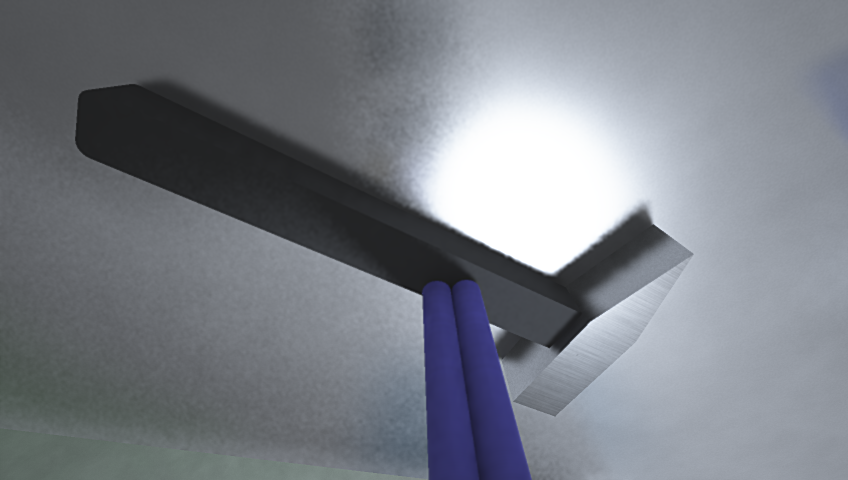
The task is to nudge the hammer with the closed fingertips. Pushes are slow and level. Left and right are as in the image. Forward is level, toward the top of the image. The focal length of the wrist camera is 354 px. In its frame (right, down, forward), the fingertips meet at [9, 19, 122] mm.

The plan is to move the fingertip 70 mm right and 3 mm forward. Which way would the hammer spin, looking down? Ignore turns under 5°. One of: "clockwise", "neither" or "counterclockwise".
clockwise

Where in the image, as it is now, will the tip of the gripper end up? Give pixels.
[653, 284]
